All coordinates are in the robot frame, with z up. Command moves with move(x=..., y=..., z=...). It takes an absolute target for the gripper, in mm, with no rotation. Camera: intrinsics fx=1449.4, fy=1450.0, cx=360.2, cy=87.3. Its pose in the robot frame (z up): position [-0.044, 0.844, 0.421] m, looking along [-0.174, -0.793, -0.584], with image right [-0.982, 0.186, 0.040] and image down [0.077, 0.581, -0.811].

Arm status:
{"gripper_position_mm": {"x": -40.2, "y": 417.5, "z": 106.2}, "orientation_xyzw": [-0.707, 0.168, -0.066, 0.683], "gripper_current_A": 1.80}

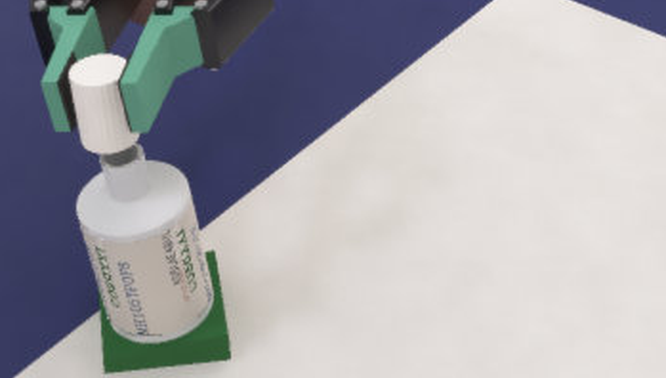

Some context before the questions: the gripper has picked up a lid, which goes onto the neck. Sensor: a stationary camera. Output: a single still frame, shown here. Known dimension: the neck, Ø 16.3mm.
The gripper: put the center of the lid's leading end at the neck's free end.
move(x=-43.6, y=419.8, z=99.3)
